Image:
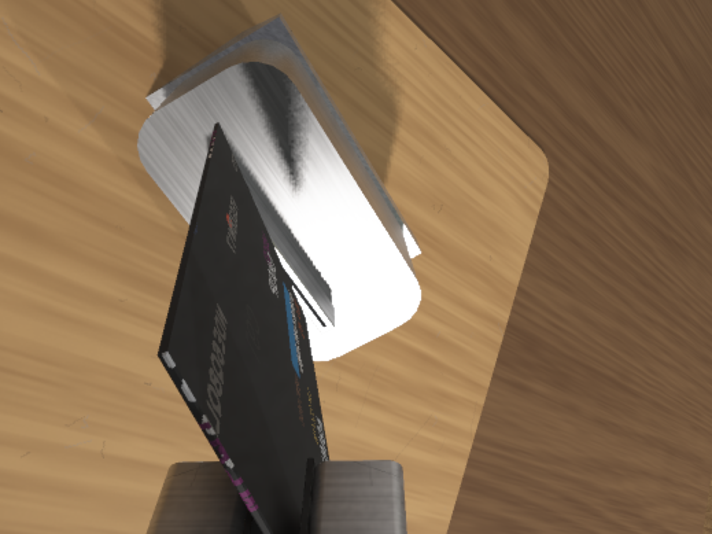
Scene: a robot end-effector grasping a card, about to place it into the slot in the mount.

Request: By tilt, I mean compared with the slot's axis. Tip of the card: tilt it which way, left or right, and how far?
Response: 5° to the right
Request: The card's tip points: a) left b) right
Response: a
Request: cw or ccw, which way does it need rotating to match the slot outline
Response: ccw
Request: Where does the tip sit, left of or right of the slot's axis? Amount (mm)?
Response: left, 3.8 mm
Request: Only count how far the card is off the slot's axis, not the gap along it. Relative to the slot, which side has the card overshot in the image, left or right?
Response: Left
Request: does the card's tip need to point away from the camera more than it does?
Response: no
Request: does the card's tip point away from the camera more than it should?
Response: yes
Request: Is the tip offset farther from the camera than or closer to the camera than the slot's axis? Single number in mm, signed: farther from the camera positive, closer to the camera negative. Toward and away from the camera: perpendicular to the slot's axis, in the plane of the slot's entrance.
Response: -17.6
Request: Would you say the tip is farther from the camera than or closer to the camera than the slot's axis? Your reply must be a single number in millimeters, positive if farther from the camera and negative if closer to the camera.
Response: -17.6
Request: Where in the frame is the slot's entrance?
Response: (274, 258)
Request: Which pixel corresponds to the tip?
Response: (264, 227)
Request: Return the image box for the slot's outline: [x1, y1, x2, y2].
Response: [216, 182, 325, 325]
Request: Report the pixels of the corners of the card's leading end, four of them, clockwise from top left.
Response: (217, 129), (221, 127), (304, 313), (300, 314)
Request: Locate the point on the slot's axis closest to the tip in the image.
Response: (270, 292)
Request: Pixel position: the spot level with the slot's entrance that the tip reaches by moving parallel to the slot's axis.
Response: (269, 199)
